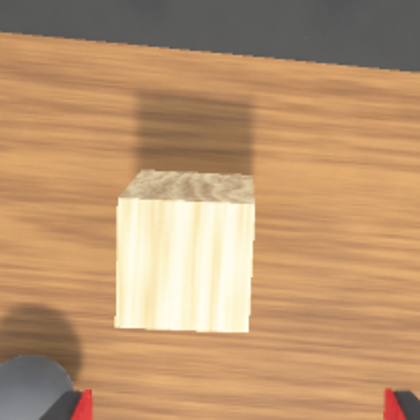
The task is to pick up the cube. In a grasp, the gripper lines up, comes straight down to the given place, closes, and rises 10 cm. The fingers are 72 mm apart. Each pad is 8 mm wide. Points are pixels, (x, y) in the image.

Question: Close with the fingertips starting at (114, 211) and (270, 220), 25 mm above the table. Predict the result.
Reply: It's held firmly, and lifts cleanly.
